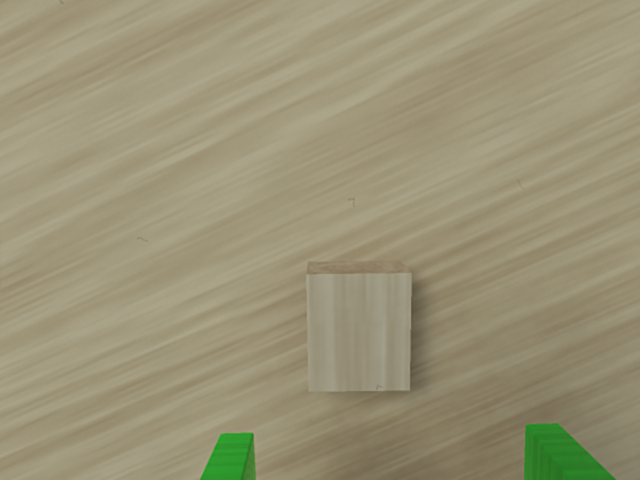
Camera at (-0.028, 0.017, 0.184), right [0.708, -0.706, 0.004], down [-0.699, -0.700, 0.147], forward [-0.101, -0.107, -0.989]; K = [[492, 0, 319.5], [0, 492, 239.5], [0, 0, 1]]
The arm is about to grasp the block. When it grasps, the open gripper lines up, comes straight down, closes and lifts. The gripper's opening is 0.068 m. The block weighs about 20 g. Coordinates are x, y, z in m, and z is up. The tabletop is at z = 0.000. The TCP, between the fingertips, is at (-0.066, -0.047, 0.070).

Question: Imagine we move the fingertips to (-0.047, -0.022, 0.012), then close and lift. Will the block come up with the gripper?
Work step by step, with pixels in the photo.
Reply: Open fingertips: (262, 284) and (451, 278)
Their height above the table: 0.012 m
Way in: clear.
The fingers overlap it by 0.011 m from their tips.
Width at the pads: 0.035 m
Once gripped, the pads press on it head-on.
Weight: about 20 g
Center of mass: (356, 323), 0.017 m horizontally from the middle of where it's gripped
The pads can hold that.
Answer: Yes
